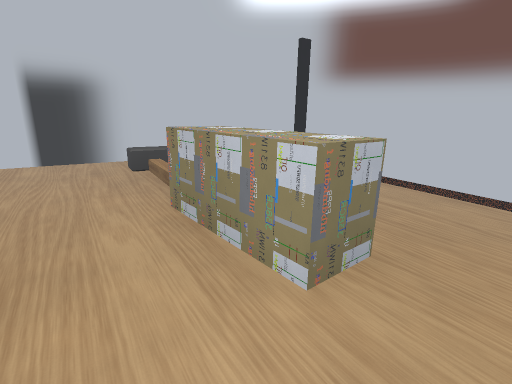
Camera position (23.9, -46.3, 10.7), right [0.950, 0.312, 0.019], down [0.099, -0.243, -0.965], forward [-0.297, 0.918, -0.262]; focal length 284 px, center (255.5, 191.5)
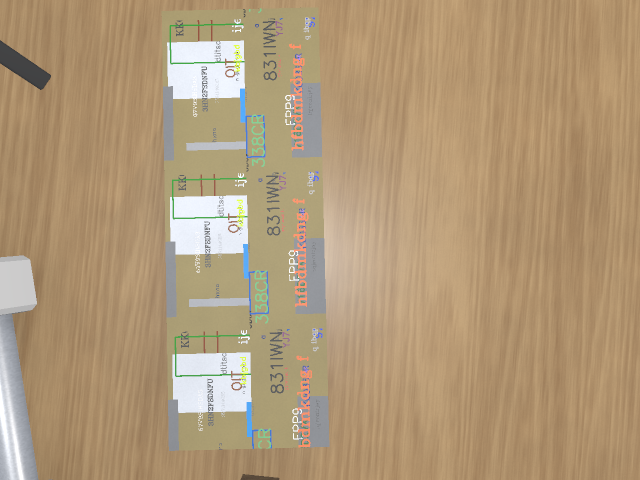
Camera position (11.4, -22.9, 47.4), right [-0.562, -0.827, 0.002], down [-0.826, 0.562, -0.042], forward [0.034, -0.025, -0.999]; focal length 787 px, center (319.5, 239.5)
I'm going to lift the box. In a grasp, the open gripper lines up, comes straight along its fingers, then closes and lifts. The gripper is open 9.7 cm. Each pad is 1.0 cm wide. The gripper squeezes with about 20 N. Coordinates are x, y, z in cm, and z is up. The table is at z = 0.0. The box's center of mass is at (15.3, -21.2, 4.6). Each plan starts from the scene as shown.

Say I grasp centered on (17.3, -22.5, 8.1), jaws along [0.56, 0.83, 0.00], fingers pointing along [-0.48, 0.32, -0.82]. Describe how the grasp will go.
It's held firmly, and lifts cleanly.

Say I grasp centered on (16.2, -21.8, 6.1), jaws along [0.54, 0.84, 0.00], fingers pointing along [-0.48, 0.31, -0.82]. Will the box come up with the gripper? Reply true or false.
true

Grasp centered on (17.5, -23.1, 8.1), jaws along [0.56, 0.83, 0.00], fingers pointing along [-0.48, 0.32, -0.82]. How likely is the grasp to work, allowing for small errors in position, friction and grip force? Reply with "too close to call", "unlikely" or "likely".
likely

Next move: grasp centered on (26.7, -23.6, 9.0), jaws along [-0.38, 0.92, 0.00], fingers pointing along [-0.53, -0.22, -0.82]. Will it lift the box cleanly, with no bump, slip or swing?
No.

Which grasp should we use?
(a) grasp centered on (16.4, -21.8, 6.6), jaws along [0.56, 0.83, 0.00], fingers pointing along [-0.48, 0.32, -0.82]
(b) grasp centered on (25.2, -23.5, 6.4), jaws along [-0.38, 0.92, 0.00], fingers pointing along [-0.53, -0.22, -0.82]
(a)

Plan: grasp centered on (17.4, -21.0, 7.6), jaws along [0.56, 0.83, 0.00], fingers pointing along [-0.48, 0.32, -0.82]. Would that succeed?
No

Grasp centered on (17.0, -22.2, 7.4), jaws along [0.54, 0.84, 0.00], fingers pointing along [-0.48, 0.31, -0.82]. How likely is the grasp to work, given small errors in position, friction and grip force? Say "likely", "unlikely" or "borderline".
likely
